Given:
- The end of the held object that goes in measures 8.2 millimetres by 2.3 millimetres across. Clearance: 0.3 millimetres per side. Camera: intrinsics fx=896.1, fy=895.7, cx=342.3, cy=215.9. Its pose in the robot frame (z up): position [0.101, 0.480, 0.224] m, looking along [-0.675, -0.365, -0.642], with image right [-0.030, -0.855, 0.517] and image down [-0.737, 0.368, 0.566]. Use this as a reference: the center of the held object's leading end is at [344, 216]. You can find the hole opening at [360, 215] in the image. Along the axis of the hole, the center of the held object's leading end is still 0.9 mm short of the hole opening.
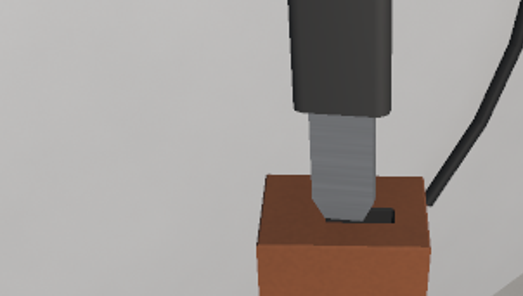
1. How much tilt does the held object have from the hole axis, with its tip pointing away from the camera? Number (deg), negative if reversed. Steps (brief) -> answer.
If it were straight, the held object would be seen about 52° from end-on
It's seen about 59° from end-on
Its tail end leans 59 - 52 = 7° away from the camera, so its tip points towards the camera
Final answer: -7
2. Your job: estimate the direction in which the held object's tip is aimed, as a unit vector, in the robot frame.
[-0.98, 0.11, 0.16]
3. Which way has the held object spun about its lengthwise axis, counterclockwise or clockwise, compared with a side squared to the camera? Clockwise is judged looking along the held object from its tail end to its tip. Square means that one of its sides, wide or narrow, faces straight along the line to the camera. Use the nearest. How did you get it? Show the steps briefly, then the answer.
Across its tip, its midline runs from [325, 215] to [363, 218]
Square to the camera, that would run from [325, 217] to [363, 216]
So it's rolled about 12° clockwise
Final answer: Clockwise
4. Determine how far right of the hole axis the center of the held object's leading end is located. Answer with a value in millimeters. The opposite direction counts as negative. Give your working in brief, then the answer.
Tip at [344, 216], hole at [360, 215]
Gap along the axis ≈ 0.9 mm
Pushed straight in, it lands at [344, 222]
Its miss has a component of 15.7 px left
Scale that way ≈ 7.42 px/mm
Offset = 15.7 / 7.42 = 2.1 mm
Final answer: -2.1
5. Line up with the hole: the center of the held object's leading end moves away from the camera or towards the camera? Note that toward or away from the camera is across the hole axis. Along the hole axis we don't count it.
Away
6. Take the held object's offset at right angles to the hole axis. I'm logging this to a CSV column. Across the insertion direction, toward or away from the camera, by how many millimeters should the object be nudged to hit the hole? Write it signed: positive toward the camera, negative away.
-1.6
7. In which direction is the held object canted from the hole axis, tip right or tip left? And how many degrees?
Right, 2 deg
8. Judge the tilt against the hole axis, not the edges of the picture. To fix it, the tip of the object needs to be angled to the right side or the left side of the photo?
It needs to be angled to the left side.
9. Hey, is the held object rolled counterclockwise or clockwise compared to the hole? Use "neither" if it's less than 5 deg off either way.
Clockwise
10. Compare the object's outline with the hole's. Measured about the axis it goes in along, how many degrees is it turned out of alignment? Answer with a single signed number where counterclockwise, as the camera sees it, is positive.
-10 degrees
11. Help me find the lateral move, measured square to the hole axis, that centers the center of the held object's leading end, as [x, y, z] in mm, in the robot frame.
[-0.2, -2.6, -0.2]
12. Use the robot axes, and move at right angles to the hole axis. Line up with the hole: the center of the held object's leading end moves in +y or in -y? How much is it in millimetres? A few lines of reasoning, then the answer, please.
Move right ≈ 2.1 mm, along [-0.04, -0.84, 0.54]
Move away from the camera ≈ 1.6 mm, along [-0.08, -0.53, -0.84]
y: 2.1 × -0.84 + 1.6 × -0.53 = -2.6 mm
Final answer: -y, 2.6 mm
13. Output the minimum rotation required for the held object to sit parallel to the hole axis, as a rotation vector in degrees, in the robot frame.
[0, -7, 2]
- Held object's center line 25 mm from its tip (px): [340, 37]
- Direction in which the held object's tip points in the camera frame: [0.02, 0.85, 0.52]
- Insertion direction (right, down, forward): [-0.01, 0.79, 0.62]
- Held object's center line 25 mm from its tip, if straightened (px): [347, 47]
